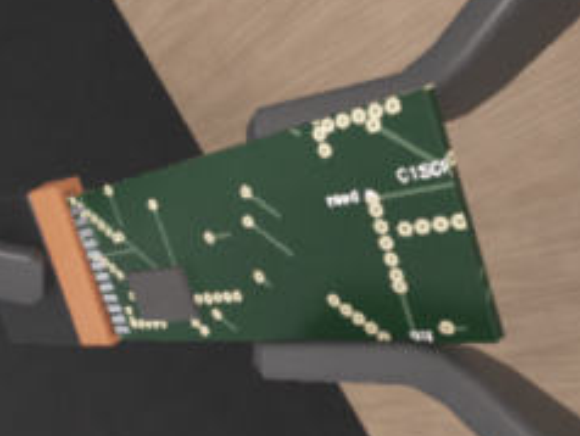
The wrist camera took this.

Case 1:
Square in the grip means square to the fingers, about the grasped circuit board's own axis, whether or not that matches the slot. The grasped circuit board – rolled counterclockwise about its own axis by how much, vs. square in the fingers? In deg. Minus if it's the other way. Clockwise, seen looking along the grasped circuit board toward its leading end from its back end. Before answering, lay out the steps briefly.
Across its leading end, its midline runs from (68, 197) to (122, 338)
Square in the fingers, that would run from (93, 193) to (98, 345)
So it's rolled about 23° counterclockwise
=> +23
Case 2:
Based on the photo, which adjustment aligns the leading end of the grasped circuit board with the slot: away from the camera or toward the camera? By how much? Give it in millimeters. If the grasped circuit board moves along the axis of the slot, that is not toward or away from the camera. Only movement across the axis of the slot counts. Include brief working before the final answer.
Leading end at (95, 269), slot at (94, 262)
Gap along the axis ≈ 3.3 mm
Pushed straight in, it lands at (81, 270)
Its miss has a component of 13.4 px toward the camera
Scale that way ≈ 3.78 px/mm
Offset = 13.4 / 3.78 = 3.5 mm
=> away, 3.5 mm
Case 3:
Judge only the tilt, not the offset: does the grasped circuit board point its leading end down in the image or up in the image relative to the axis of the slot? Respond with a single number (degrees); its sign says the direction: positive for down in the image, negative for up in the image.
+2
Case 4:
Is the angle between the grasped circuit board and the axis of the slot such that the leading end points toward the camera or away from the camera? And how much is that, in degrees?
away, 14 degrees
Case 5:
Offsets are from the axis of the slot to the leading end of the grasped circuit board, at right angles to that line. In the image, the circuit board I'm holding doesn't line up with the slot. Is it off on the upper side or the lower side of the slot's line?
lower
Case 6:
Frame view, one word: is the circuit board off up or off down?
down
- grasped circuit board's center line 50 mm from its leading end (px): (345, 234)
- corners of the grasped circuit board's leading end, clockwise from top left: (64, 199), (72, 196), (125, 336), (119, 340)
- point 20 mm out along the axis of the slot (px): (188, 253)
